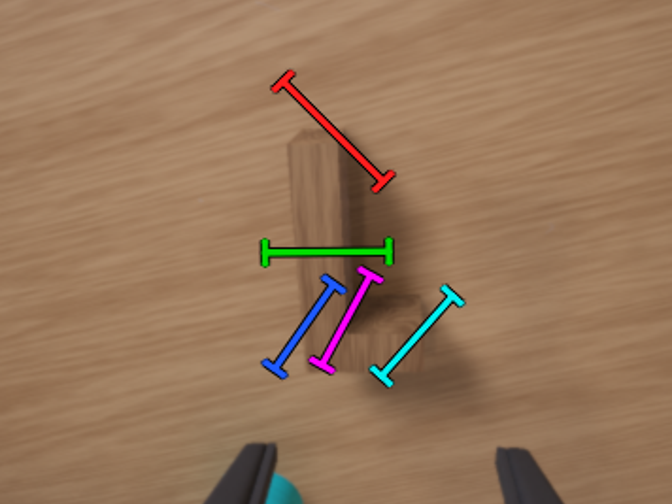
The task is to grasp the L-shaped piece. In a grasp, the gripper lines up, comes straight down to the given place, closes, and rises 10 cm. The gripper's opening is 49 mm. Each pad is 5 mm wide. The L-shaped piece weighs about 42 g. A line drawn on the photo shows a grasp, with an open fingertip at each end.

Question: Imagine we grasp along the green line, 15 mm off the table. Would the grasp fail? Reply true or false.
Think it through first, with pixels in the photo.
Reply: Open fingertips: [265, 252] and [388, 251]
Way in: clear.
The fingers overlap it by 20 mm from their tips.
Width at the pads: 16 mm
Once gripped, the pads press on it head-on.
Weight: about 42 g
Center of mass: [341, 271], 9 mm horizontally from the middle of where it's gripped
The pads can hold that.
Answer: false
